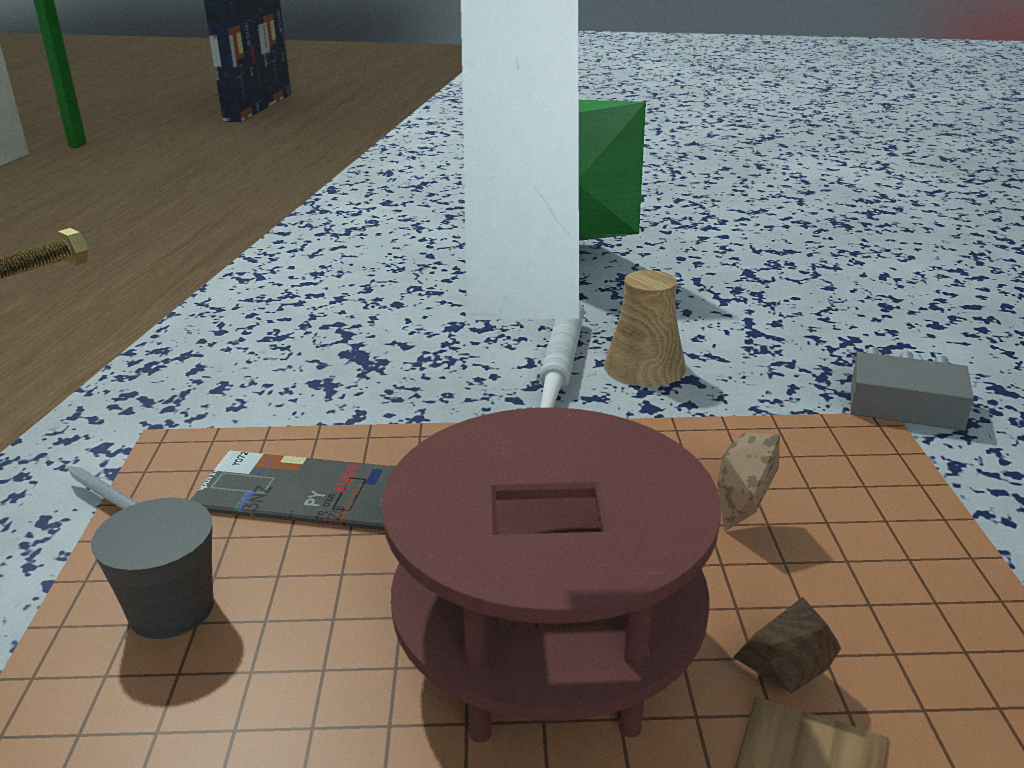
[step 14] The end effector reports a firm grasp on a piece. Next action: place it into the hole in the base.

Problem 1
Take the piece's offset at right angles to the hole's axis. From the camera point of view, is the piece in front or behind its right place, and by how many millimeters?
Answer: In front, 0.9 mm
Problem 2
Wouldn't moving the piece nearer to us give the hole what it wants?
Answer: No
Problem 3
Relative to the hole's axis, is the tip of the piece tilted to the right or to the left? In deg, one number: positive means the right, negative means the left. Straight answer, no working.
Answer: 1
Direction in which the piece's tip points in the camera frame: [0.01, 0.99, 0.12]
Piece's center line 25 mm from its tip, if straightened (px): [521, 191]
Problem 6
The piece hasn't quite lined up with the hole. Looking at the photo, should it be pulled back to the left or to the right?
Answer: It should be pulled back to the right.
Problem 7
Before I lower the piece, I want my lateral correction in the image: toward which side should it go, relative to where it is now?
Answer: The right.
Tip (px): [522, 317]
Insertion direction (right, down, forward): [0.01, 0.87, 0.49]
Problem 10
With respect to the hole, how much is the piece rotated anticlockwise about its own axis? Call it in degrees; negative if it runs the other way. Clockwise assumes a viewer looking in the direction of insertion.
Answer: -1
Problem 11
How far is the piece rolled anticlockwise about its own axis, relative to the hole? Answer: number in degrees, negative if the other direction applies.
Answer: -1
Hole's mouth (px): [548, 507]
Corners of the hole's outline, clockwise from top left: [495, 487], [595, 484], [604, 528], [497, 531]
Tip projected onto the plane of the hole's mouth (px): [523, 509]
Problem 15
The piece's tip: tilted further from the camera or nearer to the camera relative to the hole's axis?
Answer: Nearer
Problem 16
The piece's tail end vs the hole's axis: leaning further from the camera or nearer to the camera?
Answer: Further
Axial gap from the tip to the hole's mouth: 0.0459 m
